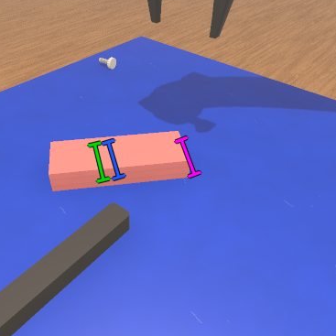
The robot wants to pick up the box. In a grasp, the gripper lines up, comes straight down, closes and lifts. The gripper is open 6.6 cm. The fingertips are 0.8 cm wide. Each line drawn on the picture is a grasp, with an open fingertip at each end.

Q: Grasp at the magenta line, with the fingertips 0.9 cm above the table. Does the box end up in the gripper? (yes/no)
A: no
